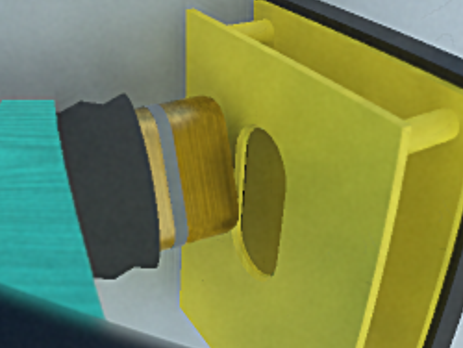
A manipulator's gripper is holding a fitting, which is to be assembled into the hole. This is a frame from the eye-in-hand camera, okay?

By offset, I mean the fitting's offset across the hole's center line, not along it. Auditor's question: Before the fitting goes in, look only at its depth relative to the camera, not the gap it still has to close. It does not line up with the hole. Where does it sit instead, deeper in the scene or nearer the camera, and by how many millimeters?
Deeper in the scene, 4.5 mm
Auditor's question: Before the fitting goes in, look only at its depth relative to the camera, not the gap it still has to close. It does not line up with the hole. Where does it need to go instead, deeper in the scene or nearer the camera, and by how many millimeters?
Nearer the camera, 4.5 mm
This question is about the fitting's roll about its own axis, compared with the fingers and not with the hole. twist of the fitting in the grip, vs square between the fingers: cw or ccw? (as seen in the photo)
ccw
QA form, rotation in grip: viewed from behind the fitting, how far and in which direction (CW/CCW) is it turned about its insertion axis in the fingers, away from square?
29.9° CCW
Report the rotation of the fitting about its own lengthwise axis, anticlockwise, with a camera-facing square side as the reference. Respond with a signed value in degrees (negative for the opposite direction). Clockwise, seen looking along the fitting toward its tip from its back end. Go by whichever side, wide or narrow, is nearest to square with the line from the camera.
-9.5
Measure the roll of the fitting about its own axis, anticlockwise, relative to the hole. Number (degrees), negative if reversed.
23.3
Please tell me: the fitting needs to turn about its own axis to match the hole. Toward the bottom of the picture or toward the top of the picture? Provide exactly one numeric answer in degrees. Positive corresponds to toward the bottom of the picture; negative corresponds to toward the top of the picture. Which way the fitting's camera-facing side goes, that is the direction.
23.3
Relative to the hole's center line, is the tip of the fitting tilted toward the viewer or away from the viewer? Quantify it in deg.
toward, 1.9°
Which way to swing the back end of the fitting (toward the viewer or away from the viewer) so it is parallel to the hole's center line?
toward
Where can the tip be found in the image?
[219, 163]
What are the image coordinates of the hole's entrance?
[256, 206]
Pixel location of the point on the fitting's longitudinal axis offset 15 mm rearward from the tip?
[147, 180]
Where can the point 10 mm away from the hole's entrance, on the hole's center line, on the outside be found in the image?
[210, 219]
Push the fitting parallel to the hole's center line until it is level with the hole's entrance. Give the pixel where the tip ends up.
[232, 159]
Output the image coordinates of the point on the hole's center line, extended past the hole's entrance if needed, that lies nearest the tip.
[242, 210]
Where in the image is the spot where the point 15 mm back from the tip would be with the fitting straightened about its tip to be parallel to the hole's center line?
[148, 180]
